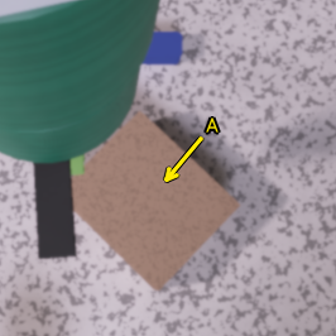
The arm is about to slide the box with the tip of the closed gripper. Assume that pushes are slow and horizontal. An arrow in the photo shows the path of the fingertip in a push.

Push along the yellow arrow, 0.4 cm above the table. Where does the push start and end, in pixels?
From [200, 138] to [166, 179]

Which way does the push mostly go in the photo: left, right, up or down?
down

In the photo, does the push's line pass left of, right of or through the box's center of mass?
Through it

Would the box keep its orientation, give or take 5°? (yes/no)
yes
